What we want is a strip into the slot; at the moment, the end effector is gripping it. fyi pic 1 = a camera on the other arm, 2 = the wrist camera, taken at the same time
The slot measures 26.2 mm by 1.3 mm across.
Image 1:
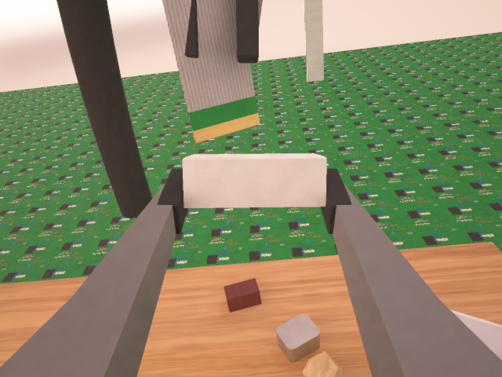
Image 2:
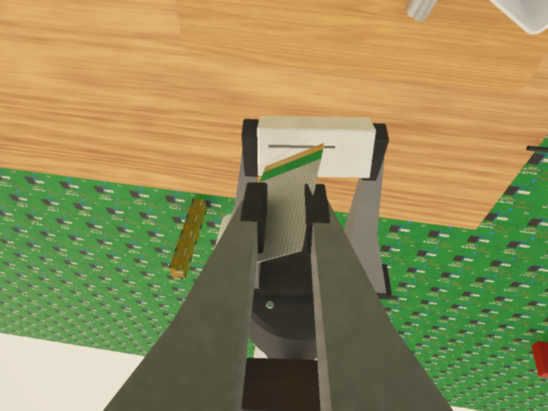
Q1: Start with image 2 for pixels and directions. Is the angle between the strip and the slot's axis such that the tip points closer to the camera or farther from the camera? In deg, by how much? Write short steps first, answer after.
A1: Tip at [293, 155]
50 mm back along its center line: [264, 255]
If it were straight, that would be at [295, 229]
The difference has a component of 28.6 px farther from the camera
At about 2.99 px/mm, that's 28.6 / 2.99 = 9.6 mm
Its rear end leans asin(9.6 / 50) = 11° that way, so its tip points closer to the camera
Final answer: 11 degrees closer
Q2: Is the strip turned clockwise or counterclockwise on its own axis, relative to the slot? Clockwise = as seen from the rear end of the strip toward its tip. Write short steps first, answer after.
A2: Across its tip, its midline runs from [266, 166] to [322, 143]
Matched to the slot, that would run from [261, 152] to [326, 159]
So it's rolled about 31° counterclockwise
Final answer: counterclockwise
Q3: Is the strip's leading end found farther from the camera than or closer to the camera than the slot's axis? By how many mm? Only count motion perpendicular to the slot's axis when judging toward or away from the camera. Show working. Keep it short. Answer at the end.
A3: Image 2: tip at [293, 155], slot at [301, 146]
Image 1: tip at [229, 133], slot at [238, 154]
Let g be the gap along the axis, d the offset away from image 2's camera, and s the offset to the right in image 2
s ≈ -3.2 mm
In image 2 it looks 3.0 mm out along the axis: 0.37 g + 0.93 d + 0.02 s = 3.0
In image 1 it looks 7.5 mm out along the axis: 1.0 g - 0.05 d = 7.5
Solving: g = 7.5 mm, d = 0.3 mm
Final answer: 0.3 mm farther
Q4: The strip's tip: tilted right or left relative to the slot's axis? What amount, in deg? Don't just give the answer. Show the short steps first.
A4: Tip at [293, 155]
50 mm back along its center line: [264, 255]
If it were straight, that would be at [295, 229]
The difference has a component of 33.1 px left
At about 3.63 px/mm, that's 33.1 / 3.63 = 9.1 mm
Its rear end leans asin(9.1 / 50) = 10° that way, so its tip points right
Final answer: 10 degrees right
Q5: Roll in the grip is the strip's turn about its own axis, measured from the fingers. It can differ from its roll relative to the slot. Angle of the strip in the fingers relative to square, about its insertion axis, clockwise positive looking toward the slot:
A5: -32°
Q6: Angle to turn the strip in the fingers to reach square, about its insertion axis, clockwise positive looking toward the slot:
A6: +32°
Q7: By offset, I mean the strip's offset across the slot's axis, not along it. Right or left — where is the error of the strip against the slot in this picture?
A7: Left
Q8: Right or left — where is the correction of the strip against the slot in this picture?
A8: Right
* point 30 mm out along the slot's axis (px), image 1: [237, 65]
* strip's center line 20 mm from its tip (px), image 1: [217, 73]
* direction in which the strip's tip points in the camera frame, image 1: [0.17, 0.93, 0.34]
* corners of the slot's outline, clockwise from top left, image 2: [268, 144], [335, 146], [335, 149], [268, 147]
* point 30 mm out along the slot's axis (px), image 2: [304, 181]
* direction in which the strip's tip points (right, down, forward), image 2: [0.20, -0.65, 0.73]
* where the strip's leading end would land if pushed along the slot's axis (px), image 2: [293, 148]
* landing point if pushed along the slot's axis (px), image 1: [229, 155]
